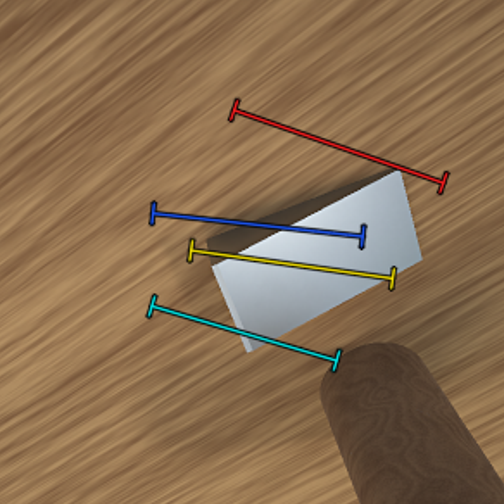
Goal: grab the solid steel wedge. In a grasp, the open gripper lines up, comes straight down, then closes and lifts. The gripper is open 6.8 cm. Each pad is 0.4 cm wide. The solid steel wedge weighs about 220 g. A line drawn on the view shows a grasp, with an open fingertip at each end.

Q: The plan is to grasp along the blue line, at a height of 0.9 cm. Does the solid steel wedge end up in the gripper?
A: No
